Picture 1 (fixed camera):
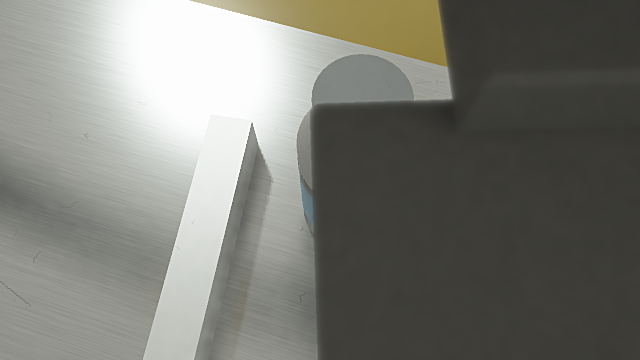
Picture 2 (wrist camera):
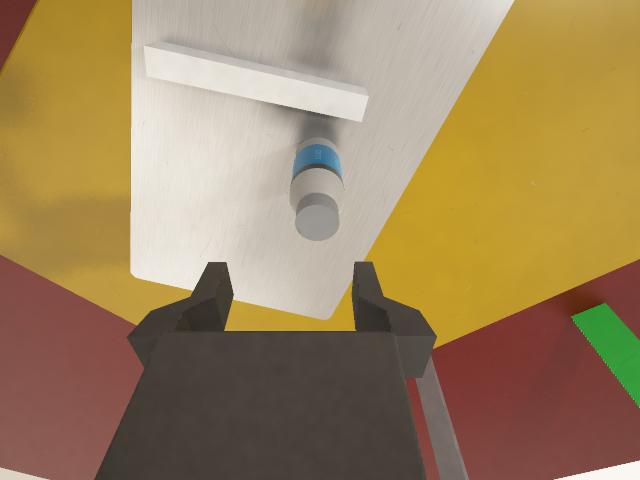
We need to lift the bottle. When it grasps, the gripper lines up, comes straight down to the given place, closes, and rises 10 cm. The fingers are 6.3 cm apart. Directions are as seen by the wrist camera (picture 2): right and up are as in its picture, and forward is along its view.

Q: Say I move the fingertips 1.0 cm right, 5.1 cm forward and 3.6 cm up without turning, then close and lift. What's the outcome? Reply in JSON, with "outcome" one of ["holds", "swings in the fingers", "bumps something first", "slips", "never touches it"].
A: {"outcome": "holds"}
